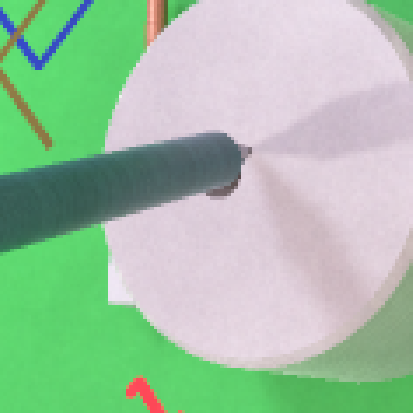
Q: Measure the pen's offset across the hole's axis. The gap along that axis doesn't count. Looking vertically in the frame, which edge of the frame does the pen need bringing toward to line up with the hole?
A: The bottom edge

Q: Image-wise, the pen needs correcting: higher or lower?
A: Lower

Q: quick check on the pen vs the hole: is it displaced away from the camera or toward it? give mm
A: toward the camera, 5.5 mm

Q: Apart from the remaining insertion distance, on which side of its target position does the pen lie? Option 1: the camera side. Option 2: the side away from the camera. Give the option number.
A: 1

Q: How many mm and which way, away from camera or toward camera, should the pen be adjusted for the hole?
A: 5.5 mm away from the camera.

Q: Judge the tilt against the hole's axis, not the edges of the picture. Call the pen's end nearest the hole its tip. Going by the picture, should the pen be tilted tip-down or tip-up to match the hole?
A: tip-down

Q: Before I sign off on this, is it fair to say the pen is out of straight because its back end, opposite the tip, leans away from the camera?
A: No
